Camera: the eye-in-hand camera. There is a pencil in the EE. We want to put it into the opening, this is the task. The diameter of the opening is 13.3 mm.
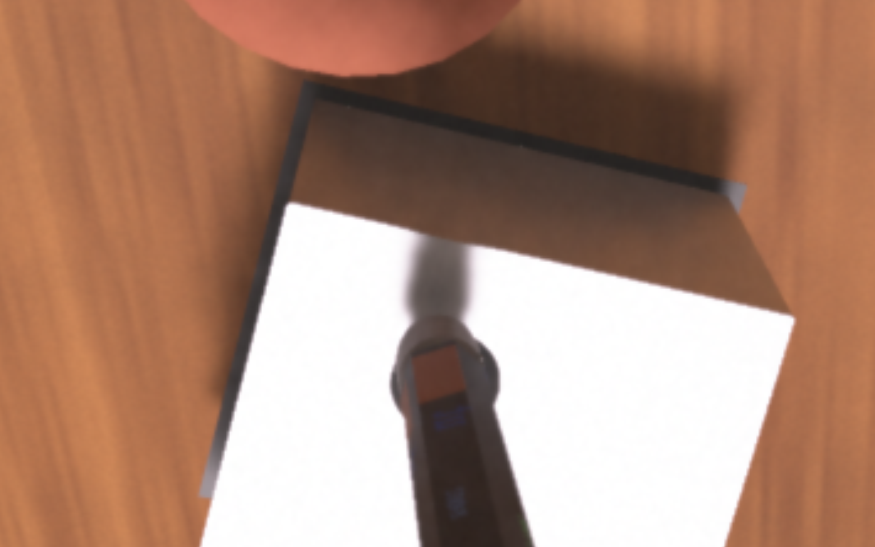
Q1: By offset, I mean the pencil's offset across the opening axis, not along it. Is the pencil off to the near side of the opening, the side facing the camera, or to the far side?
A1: near
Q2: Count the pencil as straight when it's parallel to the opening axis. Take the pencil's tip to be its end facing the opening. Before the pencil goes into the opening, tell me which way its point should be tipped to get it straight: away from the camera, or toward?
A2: Toward
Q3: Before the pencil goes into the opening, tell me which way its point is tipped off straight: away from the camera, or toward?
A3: Away
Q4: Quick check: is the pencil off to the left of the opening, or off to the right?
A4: It's off to the left.
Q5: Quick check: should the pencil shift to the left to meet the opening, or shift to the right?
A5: It should shift to the right.
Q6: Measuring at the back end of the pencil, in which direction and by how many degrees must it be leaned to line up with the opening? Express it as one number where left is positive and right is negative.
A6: +3°
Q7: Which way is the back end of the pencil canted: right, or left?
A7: It's canted right.
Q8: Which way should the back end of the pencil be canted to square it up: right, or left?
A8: It should be canted left.
